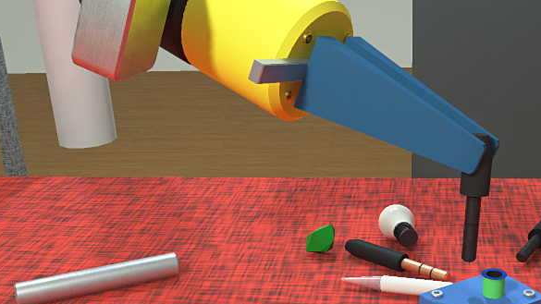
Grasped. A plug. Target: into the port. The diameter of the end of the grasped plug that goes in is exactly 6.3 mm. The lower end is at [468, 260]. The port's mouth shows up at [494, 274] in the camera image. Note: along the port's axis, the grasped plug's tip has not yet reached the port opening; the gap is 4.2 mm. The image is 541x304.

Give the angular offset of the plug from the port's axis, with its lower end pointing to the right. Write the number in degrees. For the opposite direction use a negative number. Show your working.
Lower end at [468, 260]
50 mm back along its center line: [478, 147]
If it were straight, that would be at [472, 151]
The difference has a component of 5.6 px to the right
At about 2.44 px/mm, that's 5.6 / 2.44 = 2.3 mm
Its rear end leans asin(2.3 / 50) = 3° that way, so its lower end points to the left
Answer: -3
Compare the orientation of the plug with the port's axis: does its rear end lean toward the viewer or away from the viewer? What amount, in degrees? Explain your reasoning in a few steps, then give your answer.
If it were straight, the plug would be seen about 65° from end-on
It's seen about 73° from end-on
Its rear end leans 73 - 65 = 8° away from the viewer, so its lower end points toward the viewer
Answer: 8° away
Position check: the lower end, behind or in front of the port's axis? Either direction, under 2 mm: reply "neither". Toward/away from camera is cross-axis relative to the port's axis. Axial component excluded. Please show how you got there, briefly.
Lower end at [468, 260], port at [494, 274]
Gap along the axis ≈ 4.2 mm
Pushed straight in, it lands at [468, 269]
Its miss has a component of 3.3 px away from the viewer
Scale that way ≈ 1.0 px/mm
Offset = 3.3 / 1.0 = 3.3 mm
Answer: Behind
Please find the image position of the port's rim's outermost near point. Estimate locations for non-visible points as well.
[494, 277]
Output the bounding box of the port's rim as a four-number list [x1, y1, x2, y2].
[486, 270, 502, 277]
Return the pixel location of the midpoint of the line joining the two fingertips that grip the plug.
[487, 158]
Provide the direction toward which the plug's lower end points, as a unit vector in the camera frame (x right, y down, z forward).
[-0.04, 0.97, 0.25]
